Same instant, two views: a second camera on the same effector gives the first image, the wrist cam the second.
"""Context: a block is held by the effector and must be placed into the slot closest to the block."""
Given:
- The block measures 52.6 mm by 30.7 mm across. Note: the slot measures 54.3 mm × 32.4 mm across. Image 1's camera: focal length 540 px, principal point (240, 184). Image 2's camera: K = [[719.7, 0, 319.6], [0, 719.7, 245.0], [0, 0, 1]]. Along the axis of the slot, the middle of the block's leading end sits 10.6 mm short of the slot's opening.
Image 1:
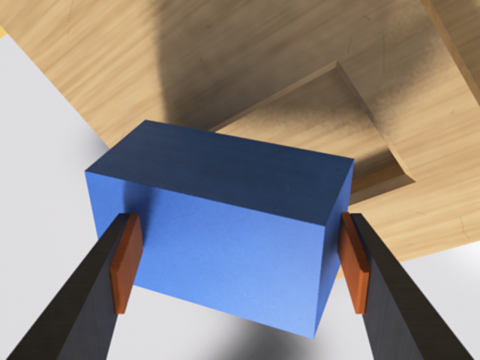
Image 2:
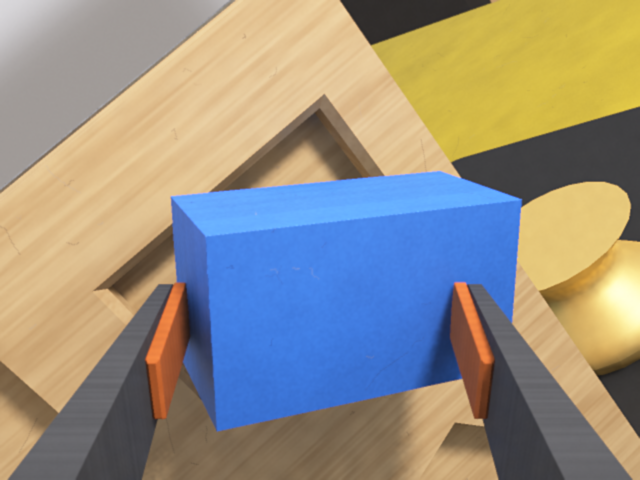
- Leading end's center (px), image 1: (243, 191)
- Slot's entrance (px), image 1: (279, 168)
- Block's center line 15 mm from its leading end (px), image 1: (219, 226)
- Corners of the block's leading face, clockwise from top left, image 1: (145, 119), (354, 158), (341, 263), (156, 217)
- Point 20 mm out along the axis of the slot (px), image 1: (257, 217)
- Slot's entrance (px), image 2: (269, 258)
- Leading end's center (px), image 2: (315, 262)
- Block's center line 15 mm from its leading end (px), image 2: (347, 288)
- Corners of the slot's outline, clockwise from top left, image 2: (108, 291), (322, 108), (412, 229), (218, 402)
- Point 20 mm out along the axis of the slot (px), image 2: (297, 284)
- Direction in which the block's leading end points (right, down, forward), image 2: [-0.37, -0.27, 0.89]
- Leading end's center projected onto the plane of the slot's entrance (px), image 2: (299, 250)
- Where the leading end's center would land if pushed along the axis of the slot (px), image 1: (255, 167)
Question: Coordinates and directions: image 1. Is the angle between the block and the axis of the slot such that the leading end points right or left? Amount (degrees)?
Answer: 5° right
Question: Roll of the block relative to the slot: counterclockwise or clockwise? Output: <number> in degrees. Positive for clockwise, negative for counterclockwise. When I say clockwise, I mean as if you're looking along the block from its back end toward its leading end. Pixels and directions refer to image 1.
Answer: +36
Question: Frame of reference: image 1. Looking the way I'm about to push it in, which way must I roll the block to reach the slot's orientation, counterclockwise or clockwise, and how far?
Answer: Counterclockwise, 36°.
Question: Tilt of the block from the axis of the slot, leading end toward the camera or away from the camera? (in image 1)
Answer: Away
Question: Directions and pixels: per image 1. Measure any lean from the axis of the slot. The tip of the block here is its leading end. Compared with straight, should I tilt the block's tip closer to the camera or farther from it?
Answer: Closer to the camera.
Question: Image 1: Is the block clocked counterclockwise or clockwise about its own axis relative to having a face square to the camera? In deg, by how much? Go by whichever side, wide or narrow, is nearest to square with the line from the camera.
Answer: 28° counterclockwise
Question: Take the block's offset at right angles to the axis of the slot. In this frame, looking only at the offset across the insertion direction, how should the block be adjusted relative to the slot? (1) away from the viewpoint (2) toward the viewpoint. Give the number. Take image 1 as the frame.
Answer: 2
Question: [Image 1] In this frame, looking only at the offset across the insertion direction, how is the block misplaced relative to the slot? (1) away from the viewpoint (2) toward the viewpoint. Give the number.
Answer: 1
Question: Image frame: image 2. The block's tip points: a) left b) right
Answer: a
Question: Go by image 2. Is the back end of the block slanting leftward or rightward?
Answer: It slants rightward.
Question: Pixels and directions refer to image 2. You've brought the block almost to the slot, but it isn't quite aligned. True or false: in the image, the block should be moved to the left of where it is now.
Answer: True
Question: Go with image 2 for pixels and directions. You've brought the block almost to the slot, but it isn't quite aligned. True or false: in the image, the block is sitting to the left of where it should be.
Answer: False
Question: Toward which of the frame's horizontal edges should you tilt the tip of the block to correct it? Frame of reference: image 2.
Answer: Toward the bottom edge
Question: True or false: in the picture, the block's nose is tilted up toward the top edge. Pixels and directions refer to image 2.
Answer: True
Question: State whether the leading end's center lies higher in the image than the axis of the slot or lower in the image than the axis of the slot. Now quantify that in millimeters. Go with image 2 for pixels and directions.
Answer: 1.2 mm higher
